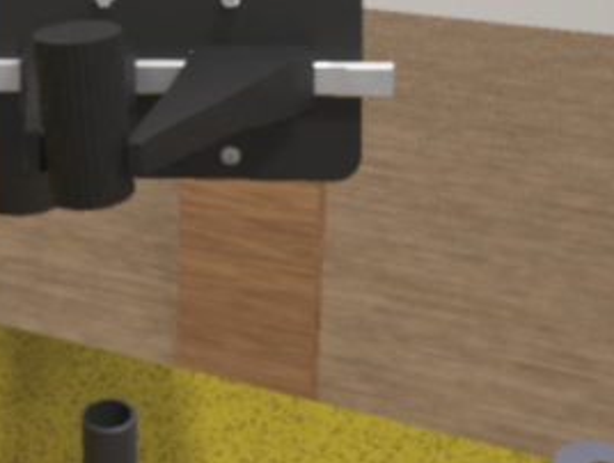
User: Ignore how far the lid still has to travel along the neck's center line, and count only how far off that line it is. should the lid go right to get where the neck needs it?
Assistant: yes
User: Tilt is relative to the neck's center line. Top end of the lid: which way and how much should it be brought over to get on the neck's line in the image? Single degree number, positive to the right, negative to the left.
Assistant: 4°
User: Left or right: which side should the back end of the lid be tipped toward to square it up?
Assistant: Right
